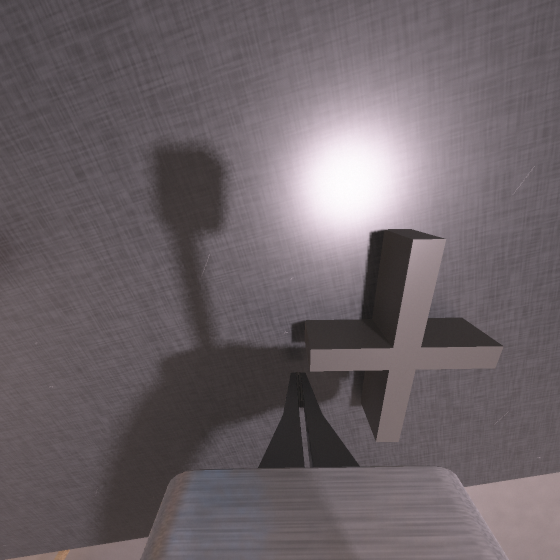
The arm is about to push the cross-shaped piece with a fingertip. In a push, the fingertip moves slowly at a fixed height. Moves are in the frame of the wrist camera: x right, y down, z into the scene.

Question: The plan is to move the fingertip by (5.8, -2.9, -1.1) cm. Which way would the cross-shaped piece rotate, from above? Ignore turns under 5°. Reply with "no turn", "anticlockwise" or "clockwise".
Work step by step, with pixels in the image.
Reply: The push goes from (298, 375) to (388, 338).
In the image, it goes mostly right.
The center of mass is at (392, 342). Projected to the push's height, it's at (387, 336).
The push's line passes through the center of mass.
Pushing right, through the center of mass, slides it with almost no turn.
Answer: no turn
